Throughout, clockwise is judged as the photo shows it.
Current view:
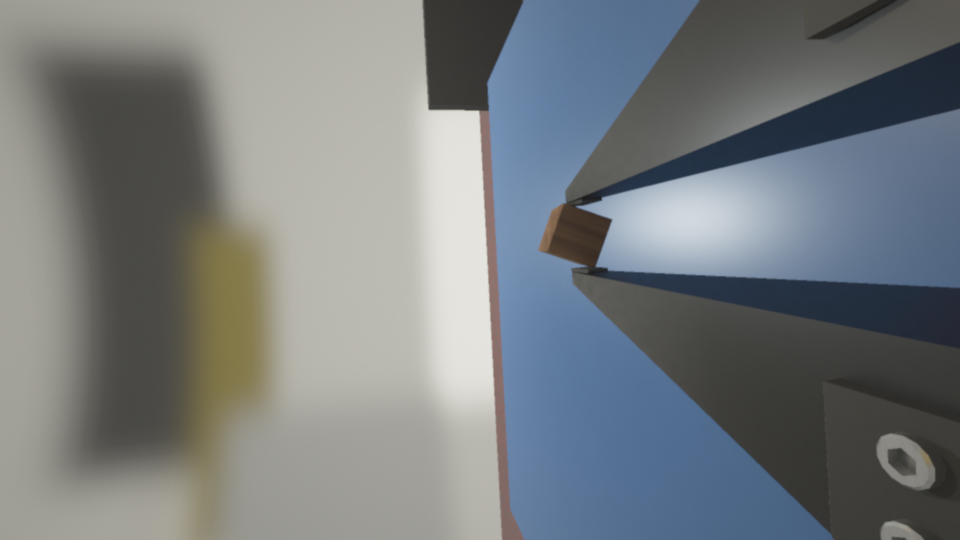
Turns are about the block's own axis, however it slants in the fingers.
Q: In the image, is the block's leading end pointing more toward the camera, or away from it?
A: Away
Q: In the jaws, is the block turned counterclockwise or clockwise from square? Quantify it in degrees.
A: Clockwise, 24.2°
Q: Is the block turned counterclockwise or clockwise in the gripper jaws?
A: Clockwise
